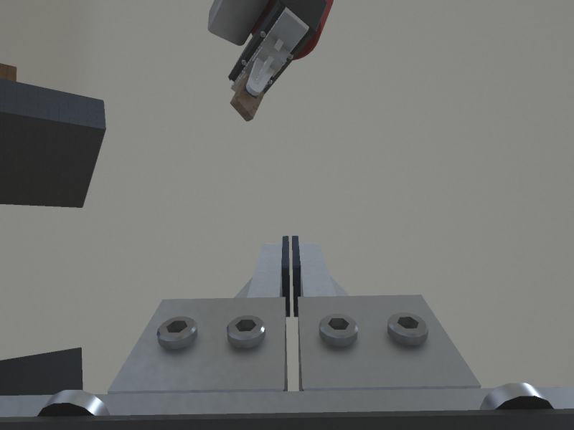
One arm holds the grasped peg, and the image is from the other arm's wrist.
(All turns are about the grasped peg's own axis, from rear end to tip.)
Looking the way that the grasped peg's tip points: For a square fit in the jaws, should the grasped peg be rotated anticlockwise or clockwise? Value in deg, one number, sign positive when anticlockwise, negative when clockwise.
-18

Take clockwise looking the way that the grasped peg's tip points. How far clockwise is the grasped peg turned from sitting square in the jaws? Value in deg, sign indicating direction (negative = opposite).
-18
